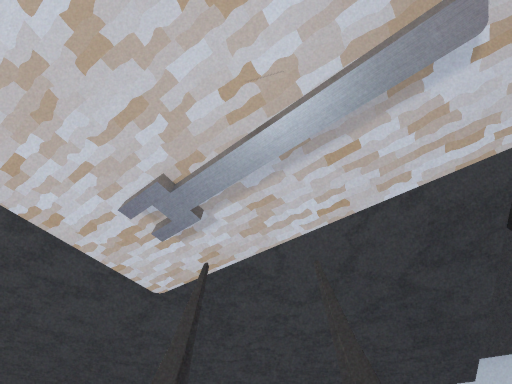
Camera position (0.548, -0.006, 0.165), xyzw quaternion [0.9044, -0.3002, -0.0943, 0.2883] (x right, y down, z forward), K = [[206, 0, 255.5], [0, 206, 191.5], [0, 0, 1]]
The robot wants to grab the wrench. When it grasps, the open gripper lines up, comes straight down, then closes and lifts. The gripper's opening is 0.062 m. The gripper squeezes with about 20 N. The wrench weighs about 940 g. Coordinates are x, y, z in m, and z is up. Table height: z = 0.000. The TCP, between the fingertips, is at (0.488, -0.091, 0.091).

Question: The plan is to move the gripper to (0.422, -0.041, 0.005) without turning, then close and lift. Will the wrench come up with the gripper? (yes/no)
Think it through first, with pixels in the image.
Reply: Open fingertips: (136, 184) and (202, 182)
Their height above the table: 0.005 m
Way in: a finger hits the wrench at (200, 189).
Answer: no
